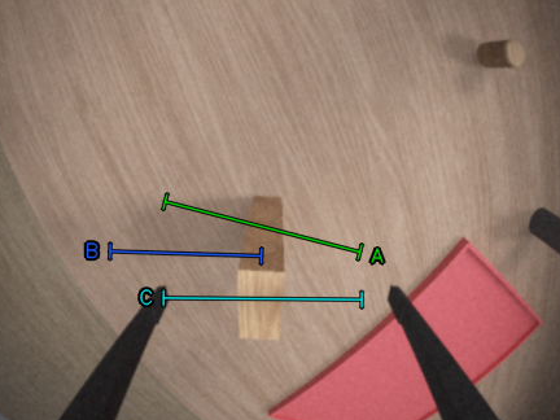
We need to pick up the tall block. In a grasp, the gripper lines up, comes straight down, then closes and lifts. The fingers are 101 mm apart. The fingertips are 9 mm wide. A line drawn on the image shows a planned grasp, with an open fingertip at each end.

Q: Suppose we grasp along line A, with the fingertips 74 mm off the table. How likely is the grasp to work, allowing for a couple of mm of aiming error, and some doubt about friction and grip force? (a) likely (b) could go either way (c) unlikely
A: c
